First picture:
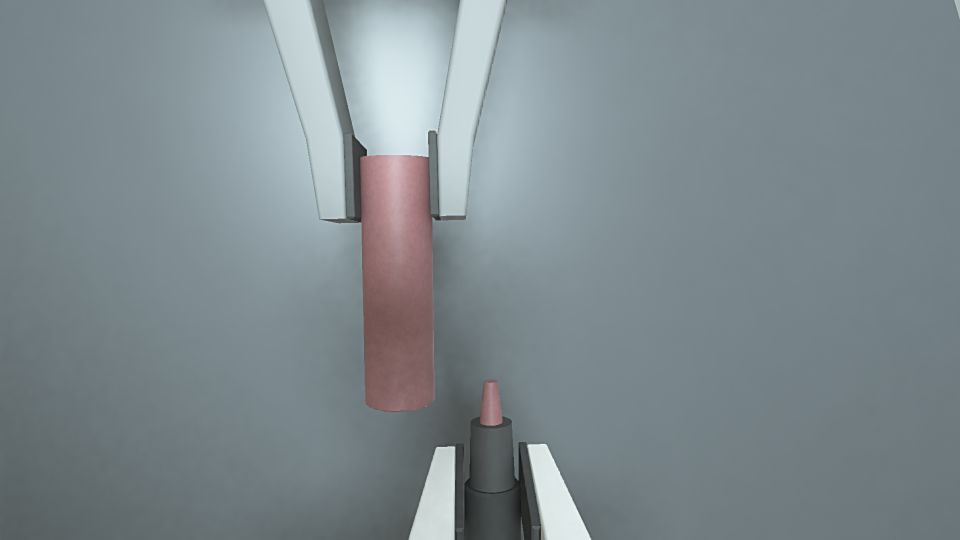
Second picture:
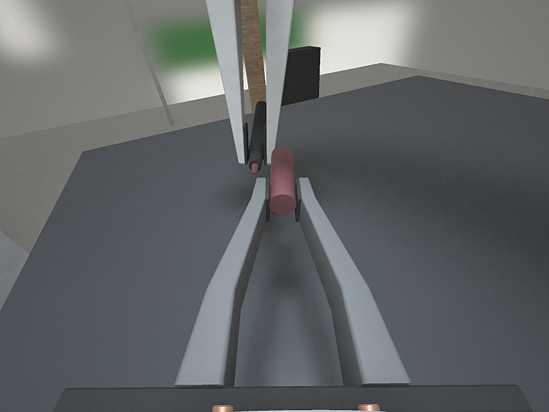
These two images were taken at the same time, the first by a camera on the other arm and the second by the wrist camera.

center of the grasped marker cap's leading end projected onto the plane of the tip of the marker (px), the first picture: (400,402)

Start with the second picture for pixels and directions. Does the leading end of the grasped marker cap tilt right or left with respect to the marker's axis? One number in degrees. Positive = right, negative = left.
0.7
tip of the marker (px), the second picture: (254,173)
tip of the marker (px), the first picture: (490,381)

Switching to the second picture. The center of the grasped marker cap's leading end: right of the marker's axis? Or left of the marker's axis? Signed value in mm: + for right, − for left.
19

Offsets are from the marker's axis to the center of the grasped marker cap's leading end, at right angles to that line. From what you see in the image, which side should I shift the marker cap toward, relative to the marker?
The left
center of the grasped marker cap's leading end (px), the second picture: (281,155)
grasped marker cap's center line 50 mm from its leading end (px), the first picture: (396,161)

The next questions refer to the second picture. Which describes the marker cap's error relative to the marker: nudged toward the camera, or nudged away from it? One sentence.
It's nudged toward the camera.

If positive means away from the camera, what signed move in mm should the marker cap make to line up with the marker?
+17 mm
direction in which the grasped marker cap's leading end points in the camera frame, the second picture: [0.02, -0.68, 0.74]
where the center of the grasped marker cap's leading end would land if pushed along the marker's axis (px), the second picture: (281,155)
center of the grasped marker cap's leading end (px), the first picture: (400,401)
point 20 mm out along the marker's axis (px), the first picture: (489,297)
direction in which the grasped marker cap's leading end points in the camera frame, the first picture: [0.01, 1.00, 0.08]

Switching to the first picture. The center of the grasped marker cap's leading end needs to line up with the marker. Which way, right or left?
right

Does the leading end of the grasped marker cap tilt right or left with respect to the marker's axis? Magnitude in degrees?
left, 0.6°
